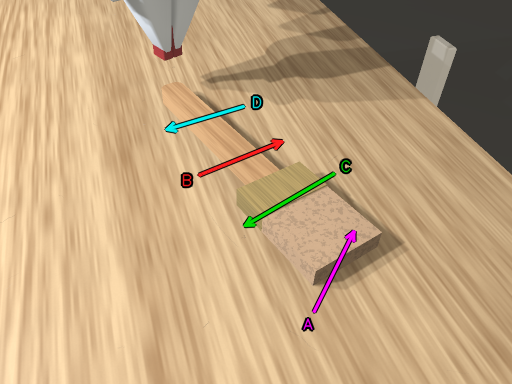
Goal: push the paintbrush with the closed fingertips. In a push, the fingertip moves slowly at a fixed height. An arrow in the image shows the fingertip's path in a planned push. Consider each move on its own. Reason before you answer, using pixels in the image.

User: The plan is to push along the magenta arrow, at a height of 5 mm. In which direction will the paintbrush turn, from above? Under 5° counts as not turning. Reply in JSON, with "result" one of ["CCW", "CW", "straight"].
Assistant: Center of mass: (262, 177)
Path: (314, 311) to (353, 231)
Looking along the push, its line passes 65 mm right of the center of mass.
Pushing on the right turns it counterclockwise.
Answer: {"result": "CCW"}

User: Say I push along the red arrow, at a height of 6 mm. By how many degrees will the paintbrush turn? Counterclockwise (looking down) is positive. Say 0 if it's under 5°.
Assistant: Center of mass: (262, 177)
Path: (199, 175) to (281, 141)
Looking along the push, its line passes 22 mm left of the center of mass.
Pushing on the left turns it clockwise.
Answer: -34

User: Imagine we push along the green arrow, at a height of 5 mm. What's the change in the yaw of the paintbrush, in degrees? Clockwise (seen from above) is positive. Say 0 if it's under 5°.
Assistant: Center of mass: (262, 177)
Path: (333, 173) to (245, 225)
Looking along the push, its line passes 25 mm left of the center of mass.
Pushing on the left turns it clockwise.
Answer: 31
